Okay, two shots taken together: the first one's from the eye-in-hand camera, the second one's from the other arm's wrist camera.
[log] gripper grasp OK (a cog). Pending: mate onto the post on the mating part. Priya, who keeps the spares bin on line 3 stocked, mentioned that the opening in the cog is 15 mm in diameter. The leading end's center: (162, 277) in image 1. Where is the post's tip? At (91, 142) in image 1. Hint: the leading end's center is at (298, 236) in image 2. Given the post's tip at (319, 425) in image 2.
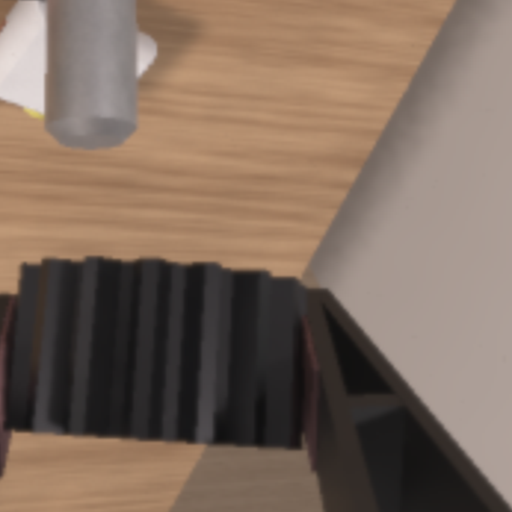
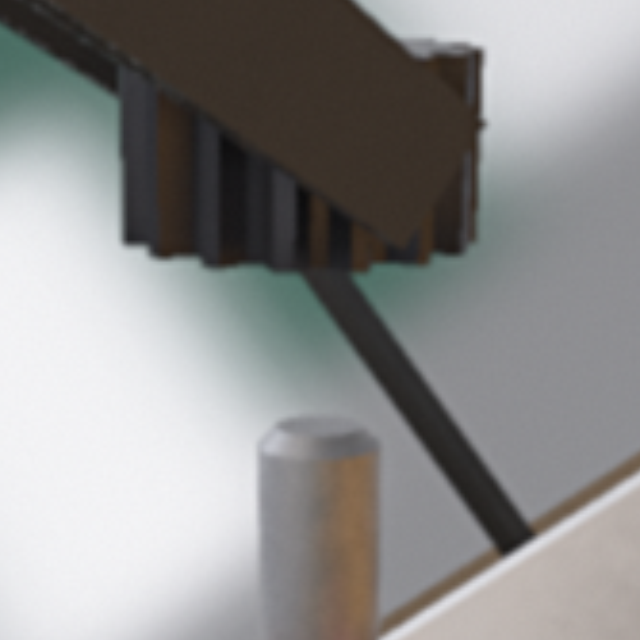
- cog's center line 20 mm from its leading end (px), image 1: (152, 433)
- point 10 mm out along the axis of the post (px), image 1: (90, 212)
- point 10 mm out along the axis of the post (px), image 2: (318, 332)
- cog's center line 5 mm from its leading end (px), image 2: (299, 191)
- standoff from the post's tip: 19 mm
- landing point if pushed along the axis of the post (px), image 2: (299, 405)
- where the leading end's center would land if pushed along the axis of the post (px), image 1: (160, 141)

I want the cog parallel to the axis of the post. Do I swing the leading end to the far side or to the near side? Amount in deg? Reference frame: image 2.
near side, 4°

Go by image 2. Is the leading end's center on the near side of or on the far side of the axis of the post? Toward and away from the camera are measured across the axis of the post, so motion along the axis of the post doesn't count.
far side

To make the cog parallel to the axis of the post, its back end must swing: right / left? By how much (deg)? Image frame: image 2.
left, 1°

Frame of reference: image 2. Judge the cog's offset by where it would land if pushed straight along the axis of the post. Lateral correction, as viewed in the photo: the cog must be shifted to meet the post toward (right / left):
Right

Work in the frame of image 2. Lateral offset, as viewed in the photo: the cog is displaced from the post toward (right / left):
Left
